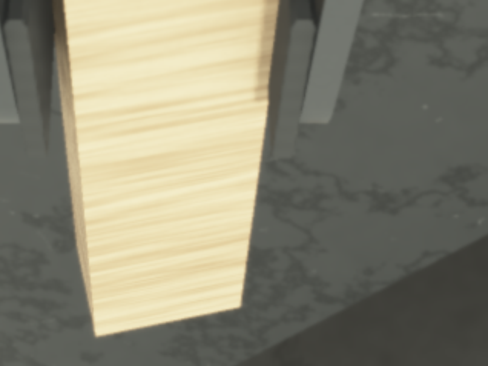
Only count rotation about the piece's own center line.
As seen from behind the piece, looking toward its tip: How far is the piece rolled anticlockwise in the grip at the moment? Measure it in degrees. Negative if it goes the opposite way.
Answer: +13

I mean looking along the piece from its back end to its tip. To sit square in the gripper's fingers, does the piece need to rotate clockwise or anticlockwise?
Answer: Clockwise

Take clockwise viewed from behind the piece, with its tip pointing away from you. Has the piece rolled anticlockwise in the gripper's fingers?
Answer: Yes

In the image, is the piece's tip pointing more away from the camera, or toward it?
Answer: Away
